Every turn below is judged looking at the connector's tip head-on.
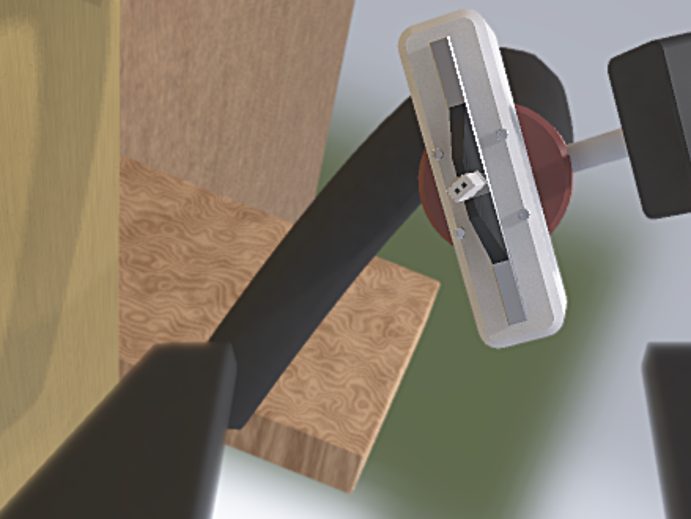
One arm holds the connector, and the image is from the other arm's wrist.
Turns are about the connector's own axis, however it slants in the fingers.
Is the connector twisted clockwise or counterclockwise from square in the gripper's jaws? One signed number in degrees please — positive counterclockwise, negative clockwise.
25
